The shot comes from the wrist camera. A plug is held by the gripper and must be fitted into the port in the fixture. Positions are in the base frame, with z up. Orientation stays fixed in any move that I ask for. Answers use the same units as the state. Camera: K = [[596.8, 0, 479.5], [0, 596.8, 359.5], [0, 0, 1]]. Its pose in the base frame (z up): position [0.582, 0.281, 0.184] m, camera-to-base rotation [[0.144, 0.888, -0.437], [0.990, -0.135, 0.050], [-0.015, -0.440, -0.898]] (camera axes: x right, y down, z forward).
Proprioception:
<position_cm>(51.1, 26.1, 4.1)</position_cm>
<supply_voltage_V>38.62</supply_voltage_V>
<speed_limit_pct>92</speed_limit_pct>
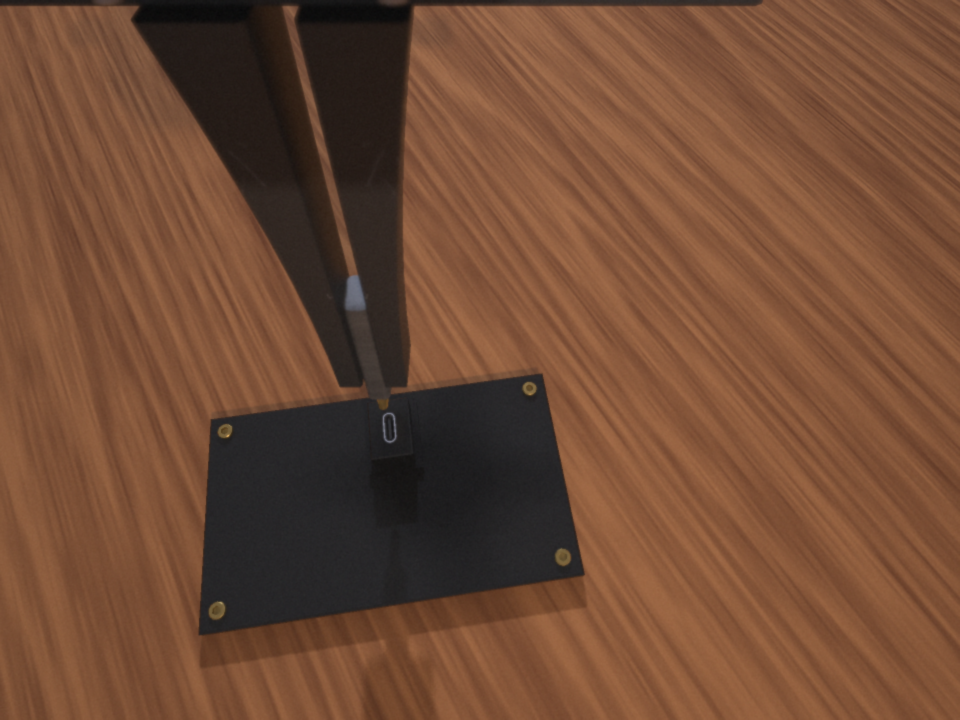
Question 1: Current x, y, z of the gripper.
(51.1, 26.1, 4.1)
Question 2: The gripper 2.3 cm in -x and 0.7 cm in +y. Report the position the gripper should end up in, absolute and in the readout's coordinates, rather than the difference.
(48.8, 26.8, 4.1)
